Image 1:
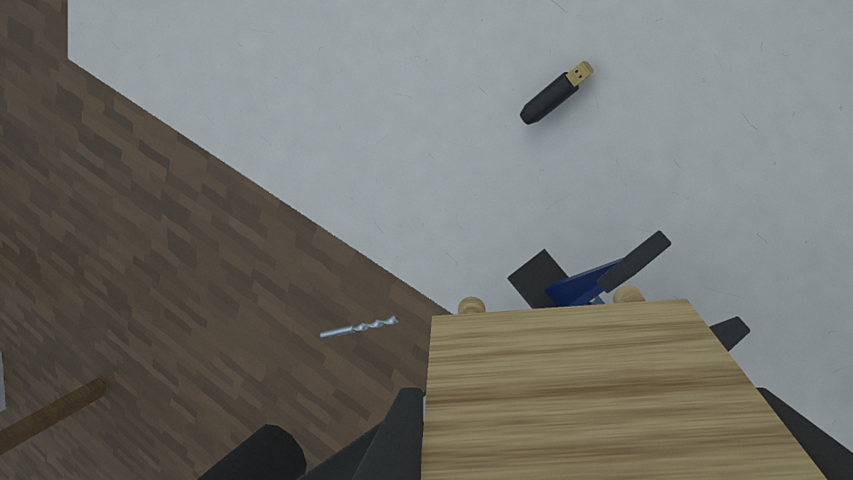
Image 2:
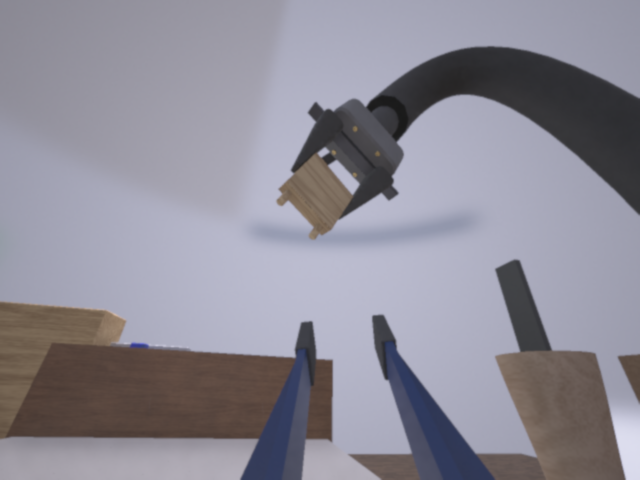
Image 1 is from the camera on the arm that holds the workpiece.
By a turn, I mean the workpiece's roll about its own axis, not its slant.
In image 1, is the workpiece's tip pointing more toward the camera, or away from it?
Away
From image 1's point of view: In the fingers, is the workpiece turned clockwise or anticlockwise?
Anticlockwise
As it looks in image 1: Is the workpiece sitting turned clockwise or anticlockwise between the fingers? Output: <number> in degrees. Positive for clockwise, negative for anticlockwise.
-5
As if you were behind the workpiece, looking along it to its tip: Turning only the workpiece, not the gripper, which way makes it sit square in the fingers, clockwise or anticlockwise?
Clockwise
